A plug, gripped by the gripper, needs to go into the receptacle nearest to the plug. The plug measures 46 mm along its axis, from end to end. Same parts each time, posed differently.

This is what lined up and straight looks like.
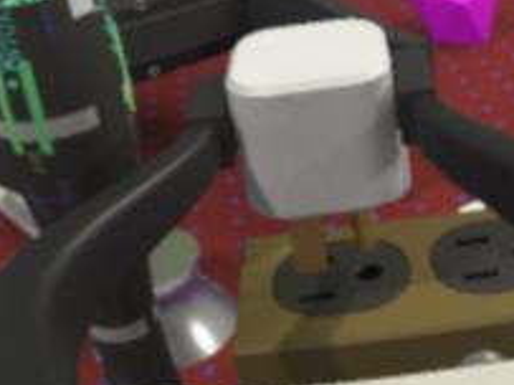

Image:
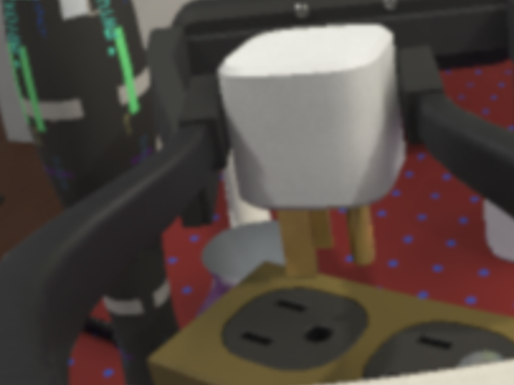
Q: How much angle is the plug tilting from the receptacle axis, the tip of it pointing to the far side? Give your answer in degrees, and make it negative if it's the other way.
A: -5.5
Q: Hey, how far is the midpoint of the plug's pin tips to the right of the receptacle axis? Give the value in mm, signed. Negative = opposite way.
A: 10
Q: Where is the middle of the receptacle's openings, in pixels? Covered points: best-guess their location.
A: (294, 326)
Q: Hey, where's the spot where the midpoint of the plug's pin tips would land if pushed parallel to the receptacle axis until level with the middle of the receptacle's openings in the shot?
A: (342, 307)
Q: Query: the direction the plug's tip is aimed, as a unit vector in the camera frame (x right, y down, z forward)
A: [0.12, 0.97, 0.21]

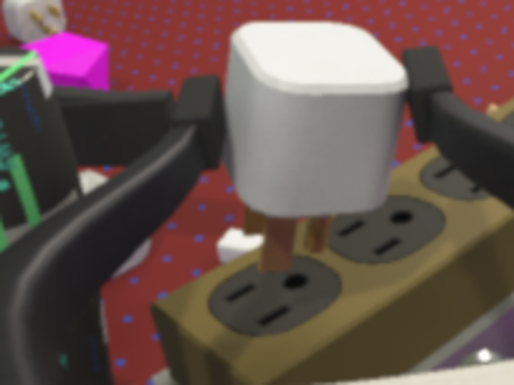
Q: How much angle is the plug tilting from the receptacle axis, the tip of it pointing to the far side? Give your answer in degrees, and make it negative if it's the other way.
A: 2.8
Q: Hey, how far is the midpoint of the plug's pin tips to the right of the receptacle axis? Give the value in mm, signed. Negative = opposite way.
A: 5
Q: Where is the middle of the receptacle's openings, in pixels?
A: (274, 293)
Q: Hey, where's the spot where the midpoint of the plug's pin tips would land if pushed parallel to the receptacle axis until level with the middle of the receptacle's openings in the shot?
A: (299, 308)
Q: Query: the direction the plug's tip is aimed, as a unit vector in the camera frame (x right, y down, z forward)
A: [-0.15, 0.92, 0.35]

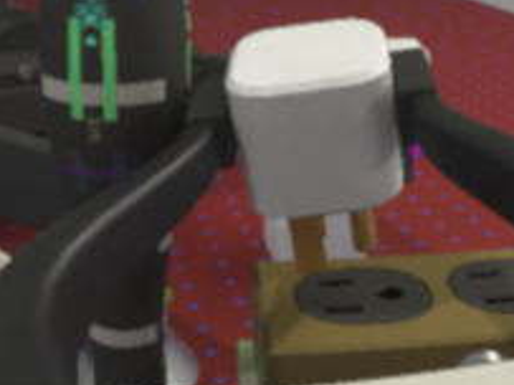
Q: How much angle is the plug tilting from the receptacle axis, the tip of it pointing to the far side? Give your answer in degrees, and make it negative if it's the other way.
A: 10.5
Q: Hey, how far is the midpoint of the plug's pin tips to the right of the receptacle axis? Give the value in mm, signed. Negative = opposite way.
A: -6
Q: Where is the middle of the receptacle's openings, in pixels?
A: (363, 294)
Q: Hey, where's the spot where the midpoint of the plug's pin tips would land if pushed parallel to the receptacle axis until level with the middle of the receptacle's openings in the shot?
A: (335, 293)
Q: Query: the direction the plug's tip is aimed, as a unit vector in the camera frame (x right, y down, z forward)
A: [0.14, 0.93, 0.35]
